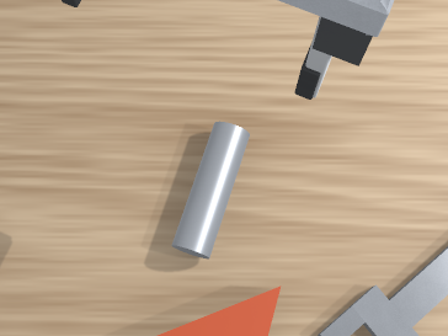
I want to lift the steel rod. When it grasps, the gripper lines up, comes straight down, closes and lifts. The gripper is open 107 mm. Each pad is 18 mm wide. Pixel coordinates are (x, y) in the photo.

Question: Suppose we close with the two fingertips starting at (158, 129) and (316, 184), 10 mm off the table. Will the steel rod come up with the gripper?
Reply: Yes.
